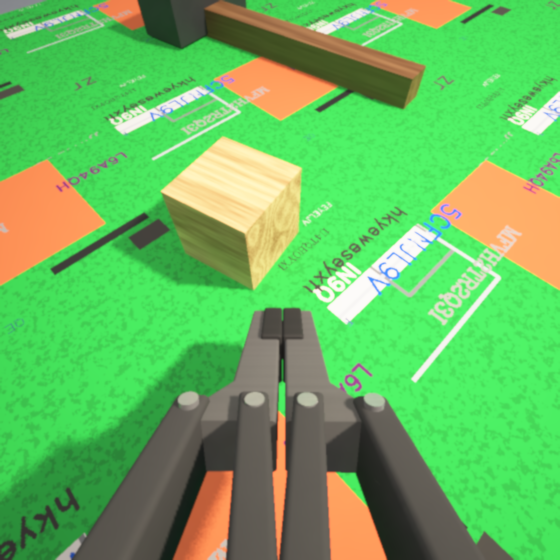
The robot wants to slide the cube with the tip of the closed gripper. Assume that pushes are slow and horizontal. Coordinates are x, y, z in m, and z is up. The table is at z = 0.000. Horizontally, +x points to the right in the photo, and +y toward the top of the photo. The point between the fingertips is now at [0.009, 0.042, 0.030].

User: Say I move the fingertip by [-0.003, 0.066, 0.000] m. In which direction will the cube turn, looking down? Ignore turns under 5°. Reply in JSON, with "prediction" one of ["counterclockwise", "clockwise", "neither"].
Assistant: {"prediction": "counterclockwise"}

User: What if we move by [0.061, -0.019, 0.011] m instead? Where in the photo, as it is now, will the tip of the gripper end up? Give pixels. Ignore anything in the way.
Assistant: [473, 368]

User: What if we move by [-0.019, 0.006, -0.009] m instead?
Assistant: [235, 324]

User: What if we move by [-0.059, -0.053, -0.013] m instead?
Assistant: [104, 496]
